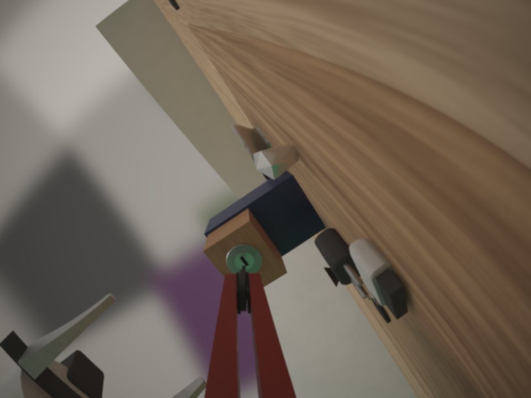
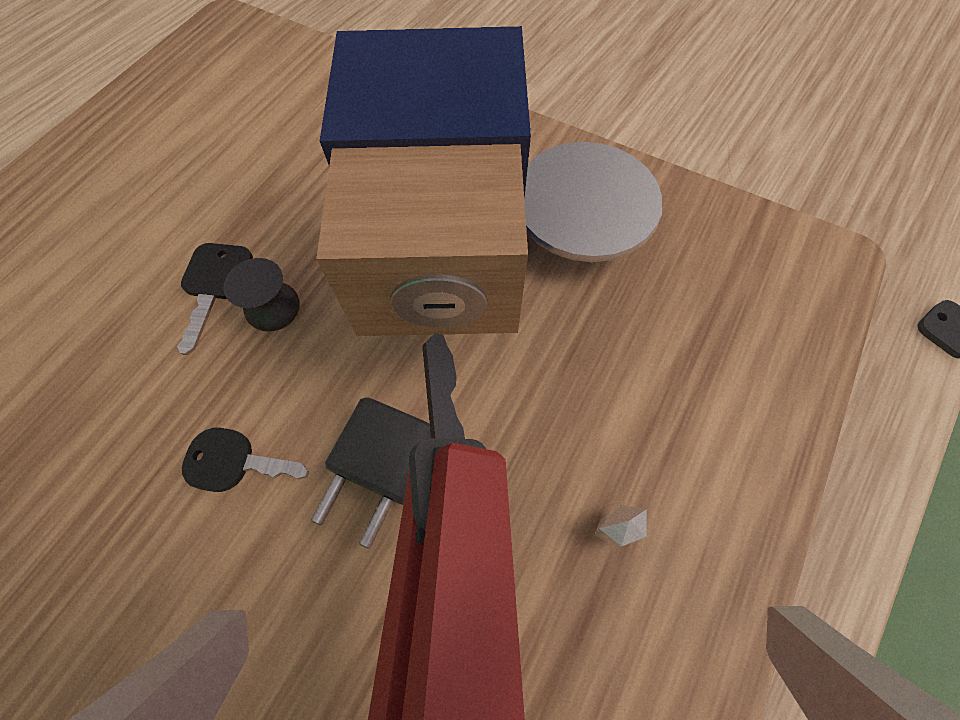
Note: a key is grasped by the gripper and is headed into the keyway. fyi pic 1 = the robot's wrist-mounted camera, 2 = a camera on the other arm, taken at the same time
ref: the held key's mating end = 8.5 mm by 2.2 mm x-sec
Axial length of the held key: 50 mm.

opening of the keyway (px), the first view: (244, 261)
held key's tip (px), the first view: (244, 267)
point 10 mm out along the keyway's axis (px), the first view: (244, 267)
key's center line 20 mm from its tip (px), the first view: (243, 277)
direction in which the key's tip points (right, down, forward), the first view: [-0.05, -0.07, 1.00]
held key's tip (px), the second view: (437, 335)
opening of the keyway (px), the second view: (439, 306)
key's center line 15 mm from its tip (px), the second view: (442, 387)
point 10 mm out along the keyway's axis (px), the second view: (438, 338)
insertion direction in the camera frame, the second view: [-0.01, -0.91, 0.41]
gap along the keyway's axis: 9 mm
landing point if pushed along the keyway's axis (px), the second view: (437, 305)
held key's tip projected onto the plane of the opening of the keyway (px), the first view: (243, 261)
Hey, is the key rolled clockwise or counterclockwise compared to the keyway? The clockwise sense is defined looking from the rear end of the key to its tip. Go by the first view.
clockwise
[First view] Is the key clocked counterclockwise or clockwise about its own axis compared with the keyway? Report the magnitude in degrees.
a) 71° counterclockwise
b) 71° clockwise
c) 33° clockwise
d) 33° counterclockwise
c
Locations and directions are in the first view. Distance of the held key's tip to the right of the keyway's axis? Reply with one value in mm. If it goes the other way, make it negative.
0
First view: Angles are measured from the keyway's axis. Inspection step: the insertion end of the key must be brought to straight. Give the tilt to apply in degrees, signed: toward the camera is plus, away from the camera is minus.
7°
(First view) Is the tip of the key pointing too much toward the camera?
No
